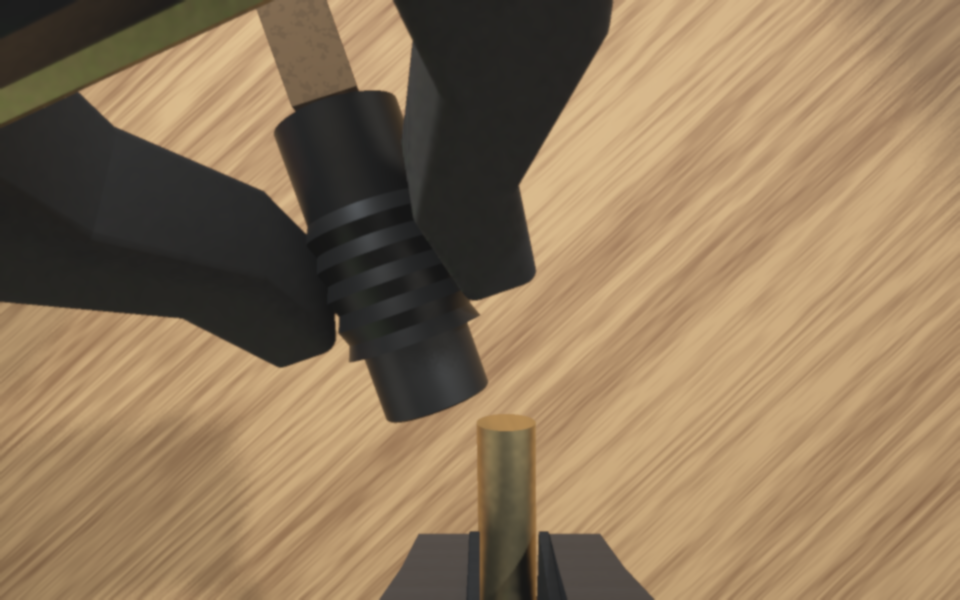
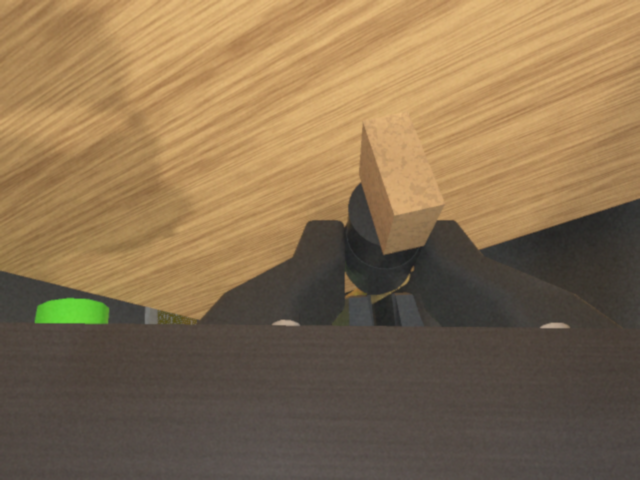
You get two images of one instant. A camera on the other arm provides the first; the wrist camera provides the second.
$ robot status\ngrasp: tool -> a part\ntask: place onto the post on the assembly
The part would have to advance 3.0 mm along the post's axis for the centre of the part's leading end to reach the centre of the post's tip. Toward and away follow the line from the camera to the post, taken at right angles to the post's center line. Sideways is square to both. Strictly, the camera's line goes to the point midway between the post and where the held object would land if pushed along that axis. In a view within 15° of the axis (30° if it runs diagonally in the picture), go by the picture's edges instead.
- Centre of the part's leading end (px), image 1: (438, 401)
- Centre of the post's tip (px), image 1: (506, 422)
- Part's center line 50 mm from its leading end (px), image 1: (312, 51)
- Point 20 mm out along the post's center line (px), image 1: (504, 276)
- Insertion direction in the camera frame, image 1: [0.01, 1.00, 0.08]
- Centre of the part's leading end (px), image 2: (374, 271)
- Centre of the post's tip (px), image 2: (397, 273)
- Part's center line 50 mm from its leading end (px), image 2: (395, 184)
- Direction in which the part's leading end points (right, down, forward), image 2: [0.04, 0.40, 0.92]
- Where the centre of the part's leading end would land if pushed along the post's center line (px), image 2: (370, 274)
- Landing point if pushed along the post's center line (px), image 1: (438, 422)
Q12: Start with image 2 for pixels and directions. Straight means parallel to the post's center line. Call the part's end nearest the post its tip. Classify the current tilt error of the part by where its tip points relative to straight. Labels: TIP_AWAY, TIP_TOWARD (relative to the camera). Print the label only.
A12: TIP_AWAY
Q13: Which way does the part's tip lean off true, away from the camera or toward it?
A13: Away
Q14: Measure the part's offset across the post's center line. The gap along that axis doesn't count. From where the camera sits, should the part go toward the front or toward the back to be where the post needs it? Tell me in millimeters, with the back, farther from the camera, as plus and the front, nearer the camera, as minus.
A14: +8.0 mm
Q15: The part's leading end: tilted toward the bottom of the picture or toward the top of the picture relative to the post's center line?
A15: Down
